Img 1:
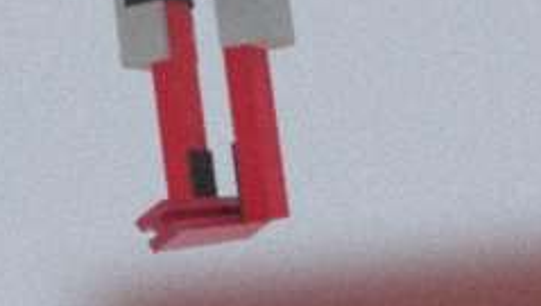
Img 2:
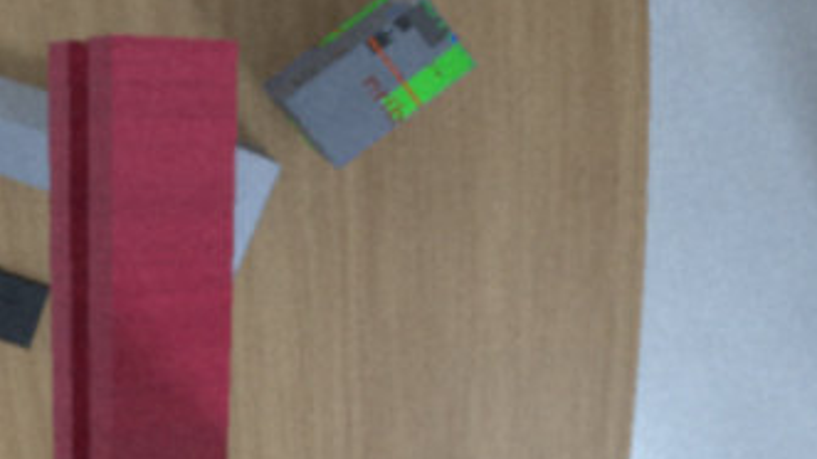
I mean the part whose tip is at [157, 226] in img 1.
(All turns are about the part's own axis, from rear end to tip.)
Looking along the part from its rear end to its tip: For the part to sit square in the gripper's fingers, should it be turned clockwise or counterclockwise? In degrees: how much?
counterclockwise, 28.3°

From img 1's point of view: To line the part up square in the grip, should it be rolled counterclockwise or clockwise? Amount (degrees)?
clockwise, 28.3°

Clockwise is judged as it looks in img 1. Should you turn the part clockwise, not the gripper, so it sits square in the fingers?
yes

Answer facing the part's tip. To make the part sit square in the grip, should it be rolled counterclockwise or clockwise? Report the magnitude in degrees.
clockwise, 28.3°
